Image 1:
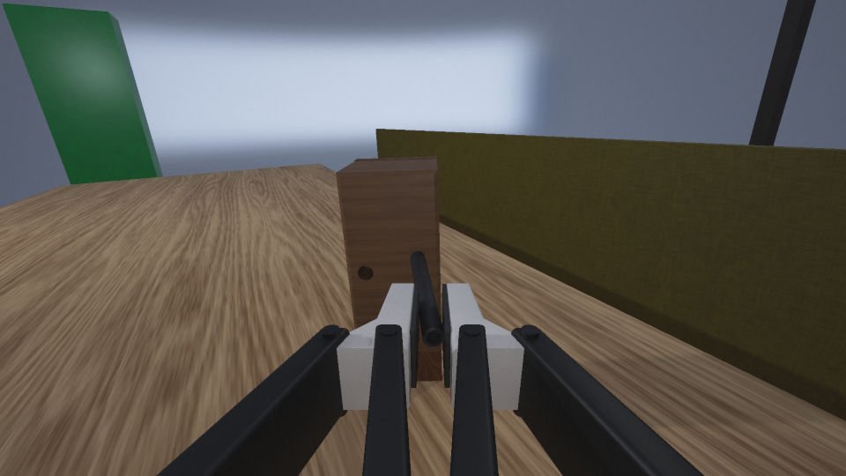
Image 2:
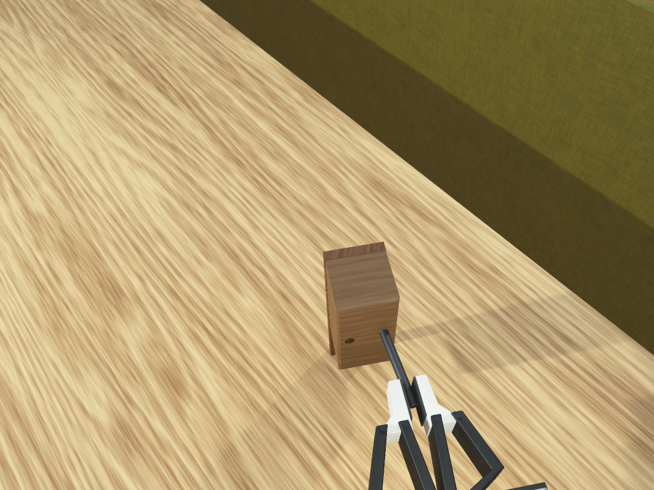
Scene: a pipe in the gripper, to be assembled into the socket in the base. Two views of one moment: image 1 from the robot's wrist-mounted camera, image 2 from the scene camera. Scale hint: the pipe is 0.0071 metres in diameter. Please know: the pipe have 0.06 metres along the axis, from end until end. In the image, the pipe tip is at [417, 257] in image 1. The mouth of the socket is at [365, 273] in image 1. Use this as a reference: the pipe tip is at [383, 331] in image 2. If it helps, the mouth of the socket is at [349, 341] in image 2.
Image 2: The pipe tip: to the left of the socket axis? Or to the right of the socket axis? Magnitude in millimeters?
right, 26.5 mm
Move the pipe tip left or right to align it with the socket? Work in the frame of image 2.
left
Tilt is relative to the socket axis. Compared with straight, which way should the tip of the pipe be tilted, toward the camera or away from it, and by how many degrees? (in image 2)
Away from the camera, 3°
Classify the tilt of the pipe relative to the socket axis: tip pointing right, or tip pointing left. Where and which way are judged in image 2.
left
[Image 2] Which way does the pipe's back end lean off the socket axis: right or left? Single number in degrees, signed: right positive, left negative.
6
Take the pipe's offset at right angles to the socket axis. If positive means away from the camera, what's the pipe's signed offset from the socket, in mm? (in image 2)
-4.4 mm
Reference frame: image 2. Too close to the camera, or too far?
Too close.
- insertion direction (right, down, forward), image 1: [0.00, -0.34, 0.94]
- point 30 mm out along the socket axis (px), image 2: [358, 377]
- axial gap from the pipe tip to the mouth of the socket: 1.6 mm
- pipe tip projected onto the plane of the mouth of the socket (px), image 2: [383, 330]
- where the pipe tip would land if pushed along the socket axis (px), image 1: [417, 256]
